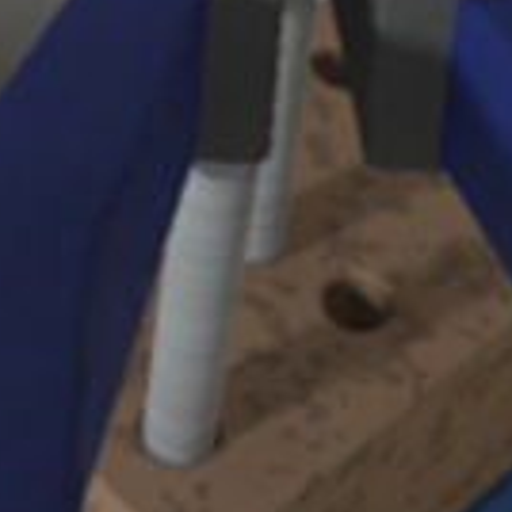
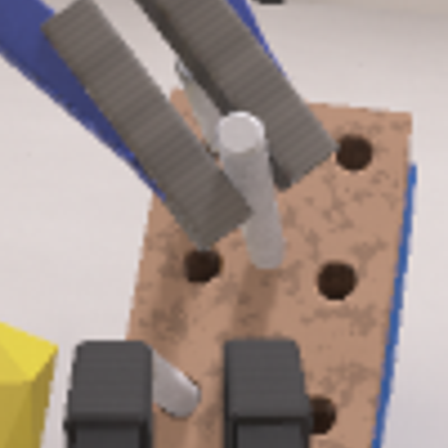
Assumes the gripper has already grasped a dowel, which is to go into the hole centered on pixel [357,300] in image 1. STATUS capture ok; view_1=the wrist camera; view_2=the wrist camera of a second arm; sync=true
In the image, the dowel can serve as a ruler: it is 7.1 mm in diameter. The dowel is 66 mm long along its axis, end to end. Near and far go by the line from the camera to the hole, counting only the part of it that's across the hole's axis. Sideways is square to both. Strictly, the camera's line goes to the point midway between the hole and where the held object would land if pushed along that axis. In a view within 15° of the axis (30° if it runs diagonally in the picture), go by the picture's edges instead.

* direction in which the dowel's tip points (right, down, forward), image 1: [-0.06, 0.80, 0.59]
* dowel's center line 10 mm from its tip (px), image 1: [260, 177]
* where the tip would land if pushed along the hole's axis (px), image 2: [267, 254]
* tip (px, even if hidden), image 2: [267, 253]
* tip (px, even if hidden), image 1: [252, 243]
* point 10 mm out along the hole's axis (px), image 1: [372, 236]
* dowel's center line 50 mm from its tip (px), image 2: [247, 170]
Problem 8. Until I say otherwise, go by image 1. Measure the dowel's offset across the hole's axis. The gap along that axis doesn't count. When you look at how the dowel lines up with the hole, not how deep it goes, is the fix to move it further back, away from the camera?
No
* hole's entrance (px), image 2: [202, 264]
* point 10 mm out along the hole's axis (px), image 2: [194, 251]
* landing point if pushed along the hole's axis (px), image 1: [251, 247]
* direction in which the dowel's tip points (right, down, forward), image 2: [0.10, 0.28, 0.96]
